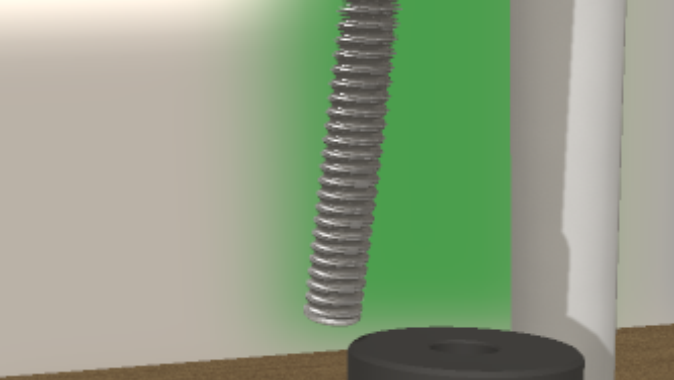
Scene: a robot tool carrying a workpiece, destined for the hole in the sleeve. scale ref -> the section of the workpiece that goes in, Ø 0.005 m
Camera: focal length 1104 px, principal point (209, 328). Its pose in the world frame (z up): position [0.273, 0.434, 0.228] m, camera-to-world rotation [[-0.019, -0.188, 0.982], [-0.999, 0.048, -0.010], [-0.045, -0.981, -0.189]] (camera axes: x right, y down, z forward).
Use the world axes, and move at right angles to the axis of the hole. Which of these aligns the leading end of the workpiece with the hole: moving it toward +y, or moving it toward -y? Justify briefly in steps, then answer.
Move to the right ≈ 10.9 mm, along [-0.19, -0.98, -0.05]
Move away from the viewer ≈ -0.1 mm, along [0.98, -0.19, -0.01]
y: 10.9 × -0.98 + -0.1 × -0.19 = -10.7 mm
So: -y
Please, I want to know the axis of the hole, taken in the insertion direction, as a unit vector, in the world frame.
[0.00, 0.05, -1.00]
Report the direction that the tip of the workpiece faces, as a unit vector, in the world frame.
[0.18, 0.12, -0.98]
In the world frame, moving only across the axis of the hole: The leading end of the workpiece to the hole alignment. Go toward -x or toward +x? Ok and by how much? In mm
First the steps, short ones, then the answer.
Move to the right ≈ 10.9 mm, along [-0.19, -0.98, -0.05]
Move away from the viewer ≈ -0.1 mm, along [0.98, -0.19, -0.01]
x: 10.9 × -0.19 + -0.1 × 0.98 = -2.2 mm
So: -x, 2.2 mm
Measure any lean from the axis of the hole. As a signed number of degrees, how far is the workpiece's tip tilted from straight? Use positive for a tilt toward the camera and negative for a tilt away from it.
-10°
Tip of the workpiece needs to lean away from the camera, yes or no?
No
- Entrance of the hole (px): (463, 346)
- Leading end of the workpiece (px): (331, 316)
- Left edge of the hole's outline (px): (429, 345)
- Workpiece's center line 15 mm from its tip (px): (353, 138)
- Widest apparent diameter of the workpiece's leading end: 58 px
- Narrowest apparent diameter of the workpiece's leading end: 20 px
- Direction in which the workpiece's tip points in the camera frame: [-0.07, 0.93, 0.36]
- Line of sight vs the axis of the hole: 79°
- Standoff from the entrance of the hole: 2.2 mm
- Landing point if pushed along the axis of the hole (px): (331, 342)
